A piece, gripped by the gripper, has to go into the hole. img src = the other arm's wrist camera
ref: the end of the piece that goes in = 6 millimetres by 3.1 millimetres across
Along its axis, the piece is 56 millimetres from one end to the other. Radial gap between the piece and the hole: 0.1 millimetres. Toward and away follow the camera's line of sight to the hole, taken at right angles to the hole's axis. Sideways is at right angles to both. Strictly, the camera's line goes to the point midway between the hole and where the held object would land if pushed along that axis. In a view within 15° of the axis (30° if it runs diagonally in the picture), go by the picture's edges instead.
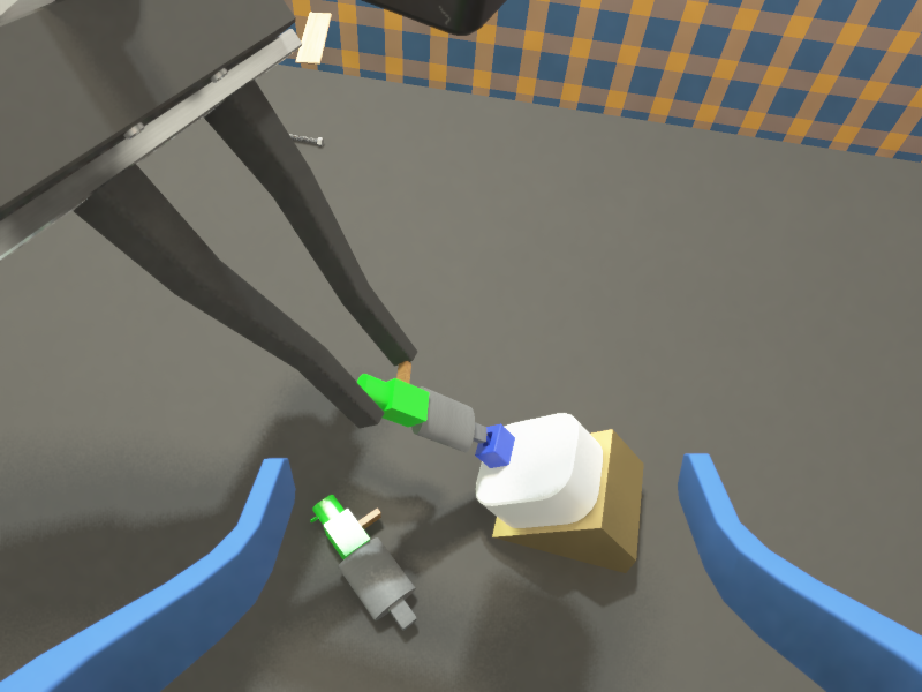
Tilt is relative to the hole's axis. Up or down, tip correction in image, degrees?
Down 15.6°
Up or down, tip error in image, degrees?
Up 15.6°
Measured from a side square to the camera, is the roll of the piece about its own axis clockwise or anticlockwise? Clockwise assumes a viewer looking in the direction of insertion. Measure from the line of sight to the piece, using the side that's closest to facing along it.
anticlockwise
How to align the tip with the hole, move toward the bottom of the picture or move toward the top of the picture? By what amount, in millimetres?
0 mm
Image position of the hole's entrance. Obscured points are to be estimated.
[487, 439]
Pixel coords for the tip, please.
[484, 435]
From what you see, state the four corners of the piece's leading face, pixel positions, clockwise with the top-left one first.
[481, 429], [487, 428], [486, 441], [481, 443]
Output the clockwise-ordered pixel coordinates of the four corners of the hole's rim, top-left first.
[486, 433], [493, 431], [489, 445], [482, 447]
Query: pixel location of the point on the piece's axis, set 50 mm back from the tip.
[375, 392]
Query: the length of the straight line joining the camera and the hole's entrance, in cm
23.7 cm
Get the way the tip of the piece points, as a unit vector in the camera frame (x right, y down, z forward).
[0.73, 0.36, 0.59]
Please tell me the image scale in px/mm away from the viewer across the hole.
1.7
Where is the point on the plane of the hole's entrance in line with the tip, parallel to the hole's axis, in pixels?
[487, 439]
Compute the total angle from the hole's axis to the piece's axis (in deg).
16.5 degrees
